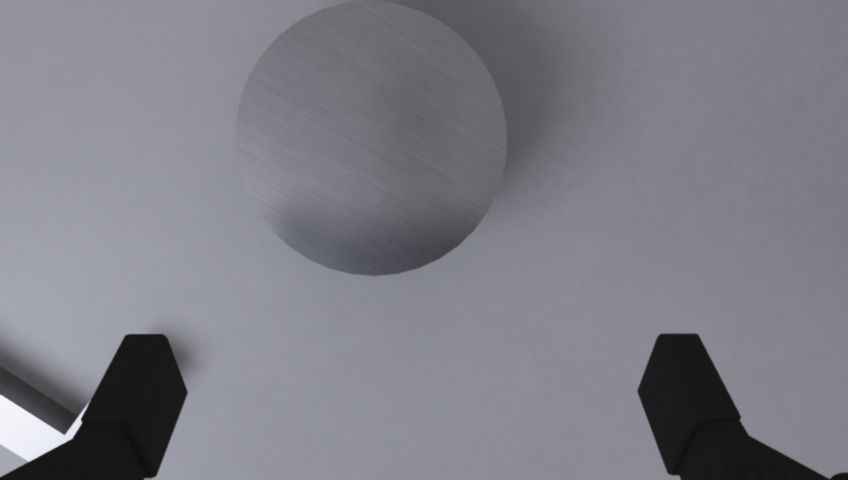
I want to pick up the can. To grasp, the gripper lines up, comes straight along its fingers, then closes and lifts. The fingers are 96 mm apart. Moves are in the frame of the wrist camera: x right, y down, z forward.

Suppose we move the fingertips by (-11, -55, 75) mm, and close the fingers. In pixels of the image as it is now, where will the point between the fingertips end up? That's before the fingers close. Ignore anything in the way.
(383, 152)

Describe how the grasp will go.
It's held firmly, and lifts cleanly.
